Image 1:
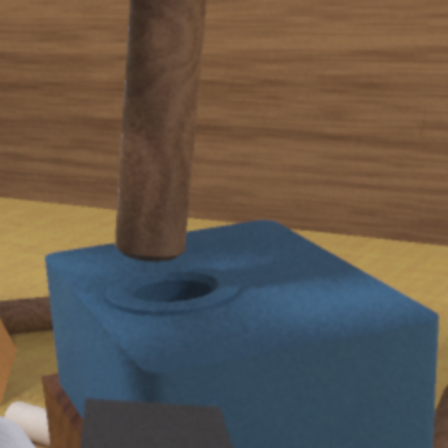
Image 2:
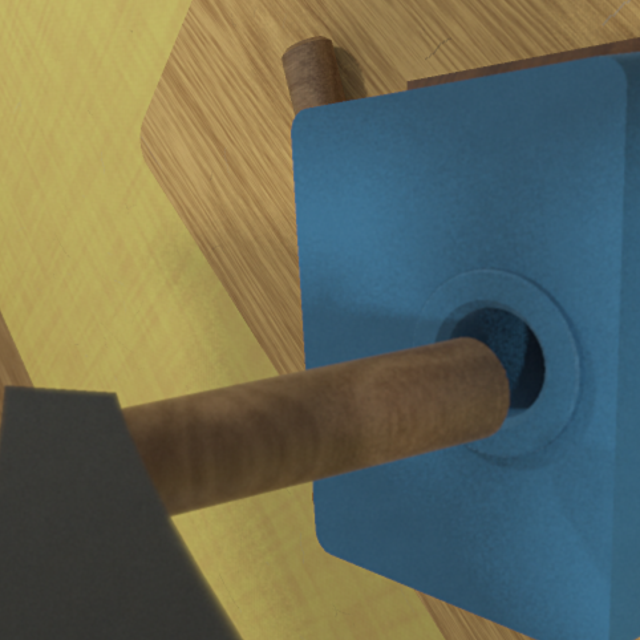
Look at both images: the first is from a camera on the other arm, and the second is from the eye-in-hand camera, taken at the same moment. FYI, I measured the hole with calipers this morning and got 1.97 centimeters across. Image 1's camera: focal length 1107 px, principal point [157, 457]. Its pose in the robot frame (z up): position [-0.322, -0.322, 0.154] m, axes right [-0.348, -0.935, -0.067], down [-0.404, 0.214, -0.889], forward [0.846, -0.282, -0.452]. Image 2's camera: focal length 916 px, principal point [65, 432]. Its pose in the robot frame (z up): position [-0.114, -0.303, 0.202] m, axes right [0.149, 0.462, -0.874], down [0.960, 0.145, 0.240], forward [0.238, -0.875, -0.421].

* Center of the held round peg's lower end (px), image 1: [149, 254]
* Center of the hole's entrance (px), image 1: [172, 286]
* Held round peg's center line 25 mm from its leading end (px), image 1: [157, 148]
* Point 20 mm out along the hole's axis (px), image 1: [167, 205]
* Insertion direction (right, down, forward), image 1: [0.07, 0.89, 0.45]
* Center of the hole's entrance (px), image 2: [487, 365]
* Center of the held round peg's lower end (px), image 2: [477, 386]
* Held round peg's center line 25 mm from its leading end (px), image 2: [349, 415]
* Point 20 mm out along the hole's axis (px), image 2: [404, 390]
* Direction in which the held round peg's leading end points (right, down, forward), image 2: [0.94, -0.20, 0.29]
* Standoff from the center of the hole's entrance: 8.6 mm
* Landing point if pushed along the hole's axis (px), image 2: [512, 375]
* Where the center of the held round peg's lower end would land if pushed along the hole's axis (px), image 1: [151, 288]
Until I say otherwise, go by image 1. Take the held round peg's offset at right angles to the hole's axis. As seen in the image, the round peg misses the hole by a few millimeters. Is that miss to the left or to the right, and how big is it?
To the left, 5.1 mm
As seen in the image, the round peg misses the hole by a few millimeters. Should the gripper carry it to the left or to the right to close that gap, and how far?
To the right, 5.1 mm
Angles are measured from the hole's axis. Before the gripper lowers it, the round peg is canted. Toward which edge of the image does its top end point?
Right
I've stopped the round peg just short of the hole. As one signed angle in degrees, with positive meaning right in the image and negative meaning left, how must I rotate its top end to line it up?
-8°
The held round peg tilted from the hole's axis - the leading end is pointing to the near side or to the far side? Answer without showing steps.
Near side
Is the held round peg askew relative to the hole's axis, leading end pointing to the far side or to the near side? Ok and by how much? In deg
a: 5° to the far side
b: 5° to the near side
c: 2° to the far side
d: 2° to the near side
d
